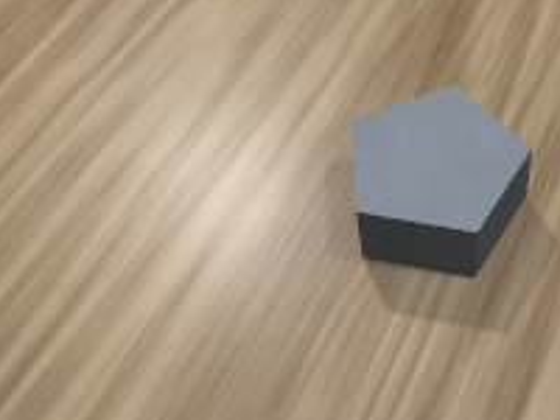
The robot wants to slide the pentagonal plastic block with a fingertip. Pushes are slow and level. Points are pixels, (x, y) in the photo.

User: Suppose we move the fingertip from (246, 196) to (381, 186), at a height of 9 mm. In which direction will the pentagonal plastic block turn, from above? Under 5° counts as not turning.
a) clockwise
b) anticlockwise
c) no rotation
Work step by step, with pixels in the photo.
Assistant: In the photo, it goes mostly right.
The center of mass is at (434, 181).
The push's line passes through the center of mass.
Pushing right, through the center of mass, slides it with almost no turn.
Answer: c
